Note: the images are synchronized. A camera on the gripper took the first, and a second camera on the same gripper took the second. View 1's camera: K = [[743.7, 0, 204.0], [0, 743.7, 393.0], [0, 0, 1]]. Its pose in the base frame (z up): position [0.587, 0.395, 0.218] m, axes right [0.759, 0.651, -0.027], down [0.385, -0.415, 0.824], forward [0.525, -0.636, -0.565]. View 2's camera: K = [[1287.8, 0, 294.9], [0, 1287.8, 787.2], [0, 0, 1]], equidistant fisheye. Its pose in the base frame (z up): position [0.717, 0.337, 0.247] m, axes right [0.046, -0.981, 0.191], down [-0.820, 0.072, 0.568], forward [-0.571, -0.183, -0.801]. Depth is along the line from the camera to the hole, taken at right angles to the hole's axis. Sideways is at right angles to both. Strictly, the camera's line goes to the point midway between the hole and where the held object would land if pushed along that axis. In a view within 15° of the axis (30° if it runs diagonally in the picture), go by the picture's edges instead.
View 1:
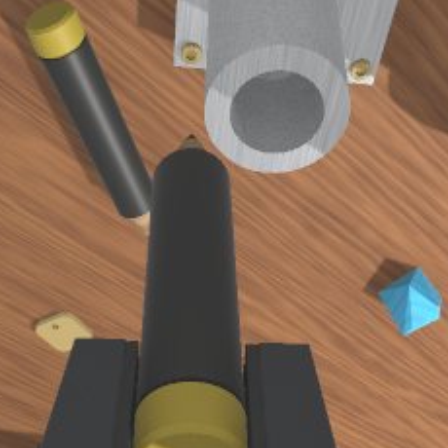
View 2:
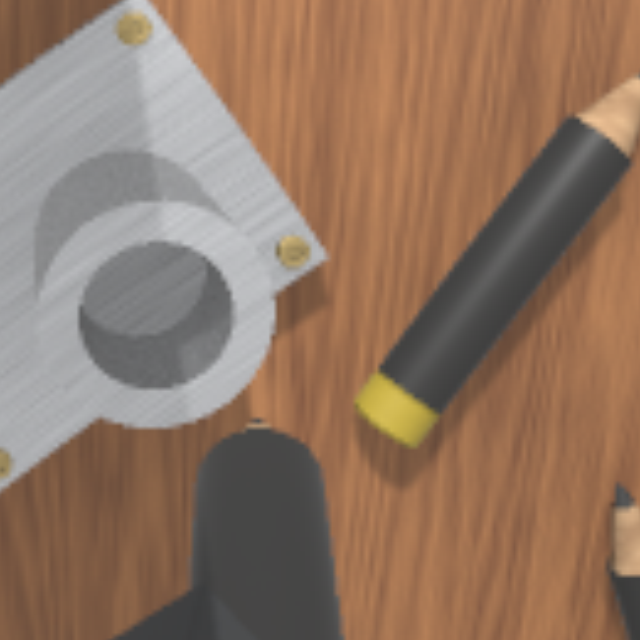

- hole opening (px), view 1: (276, 114)
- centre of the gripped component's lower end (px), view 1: (191, 137)
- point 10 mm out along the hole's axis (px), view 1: (277, 139)
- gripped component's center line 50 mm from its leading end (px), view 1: (191, 262)
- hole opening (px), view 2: (156, 316)
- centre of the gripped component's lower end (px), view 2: (257, 423)
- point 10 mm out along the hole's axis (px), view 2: (163, 333)
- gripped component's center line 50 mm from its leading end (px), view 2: (263, 595)
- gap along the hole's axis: 8 mm
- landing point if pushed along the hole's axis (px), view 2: (249, 407)
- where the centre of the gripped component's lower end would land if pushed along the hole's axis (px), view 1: (192, 117)

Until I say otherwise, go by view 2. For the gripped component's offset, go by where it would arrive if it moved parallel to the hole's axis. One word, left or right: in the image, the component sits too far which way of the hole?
right

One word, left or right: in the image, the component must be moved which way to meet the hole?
left

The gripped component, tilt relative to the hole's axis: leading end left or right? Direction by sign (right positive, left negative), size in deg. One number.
+10

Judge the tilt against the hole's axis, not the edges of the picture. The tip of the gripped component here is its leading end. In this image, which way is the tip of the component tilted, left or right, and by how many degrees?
Right, 10 degrees

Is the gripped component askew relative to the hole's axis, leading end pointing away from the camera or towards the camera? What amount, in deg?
towards, 1 deg

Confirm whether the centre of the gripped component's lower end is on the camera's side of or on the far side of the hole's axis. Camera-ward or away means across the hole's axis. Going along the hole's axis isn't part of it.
far side

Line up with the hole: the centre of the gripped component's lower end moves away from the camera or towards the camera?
towards

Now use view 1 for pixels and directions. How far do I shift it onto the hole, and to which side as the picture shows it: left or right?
21 mm to the right
